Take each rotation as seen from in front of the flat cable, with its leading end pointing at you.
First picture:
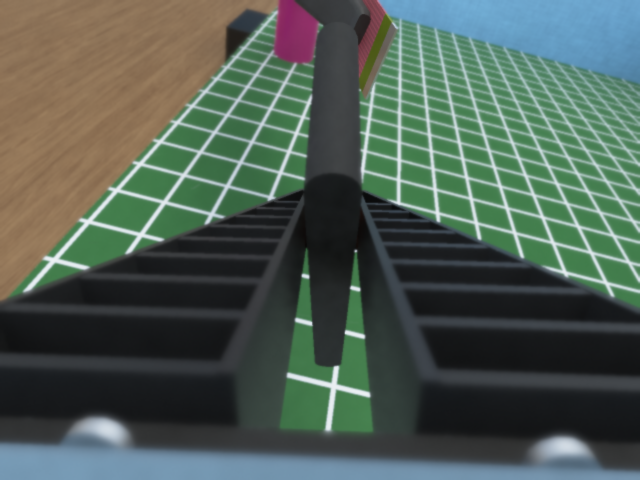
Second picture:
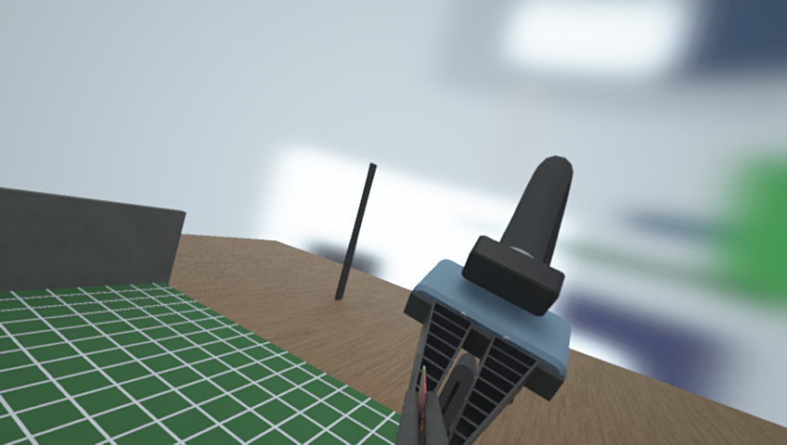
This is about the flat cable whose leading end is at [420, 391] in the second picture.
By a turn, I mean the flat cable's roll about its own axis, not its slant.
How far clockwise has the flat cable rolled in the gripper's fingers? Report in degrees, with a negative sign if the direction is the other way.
-9
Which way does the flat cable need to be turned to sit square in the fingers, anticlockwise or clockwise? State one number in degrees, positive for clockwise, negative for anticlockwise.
9
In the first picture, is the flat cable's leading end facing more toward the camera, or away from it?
Toward
